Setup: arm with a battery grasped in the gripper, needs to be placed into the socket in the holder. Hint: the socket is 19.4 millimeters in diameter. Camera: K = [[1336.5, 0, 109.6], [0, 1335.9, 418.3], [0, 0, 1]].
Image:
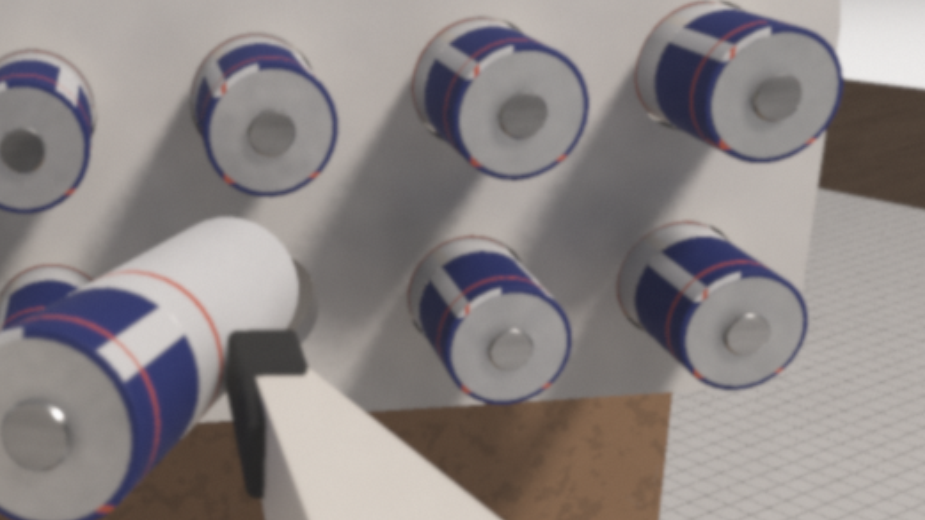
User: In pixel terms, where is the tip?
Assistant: (229, 287)

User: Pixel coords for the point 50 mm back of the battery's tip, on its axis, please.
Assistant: (98, 387)

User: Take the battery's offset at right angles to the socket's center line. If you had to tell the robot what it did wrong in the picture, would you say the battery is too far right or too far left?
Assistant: I'd say it's too far left.

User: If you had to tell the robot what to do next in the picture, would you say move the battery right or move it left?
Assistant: I'd say move it right.

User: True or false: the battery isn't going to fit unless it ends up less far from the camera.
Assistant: False

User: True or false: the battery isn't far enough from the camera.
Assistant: True

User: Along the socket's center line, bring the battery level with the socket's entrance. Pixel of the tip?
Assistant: (208, 208)

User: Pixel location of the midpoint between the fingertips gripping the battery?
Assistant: (106, 366)

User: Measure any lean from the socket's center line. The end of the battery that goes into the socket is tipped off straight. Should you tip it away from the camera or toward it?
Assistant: toward

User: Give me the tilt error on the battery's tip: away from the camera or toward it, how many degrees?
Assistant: Away from the camera, 12°

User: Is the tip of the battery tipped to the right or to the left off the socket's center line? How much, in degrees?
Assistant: right, 16 deg

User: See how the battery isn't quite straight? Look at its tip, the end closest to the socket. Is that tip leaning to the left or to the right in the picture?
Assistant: Right

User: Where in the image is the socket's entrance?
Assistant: (258, 307)

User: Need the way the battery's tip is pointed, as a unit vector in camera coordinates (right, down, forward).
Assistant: [0.33, -0.28, 0.90]
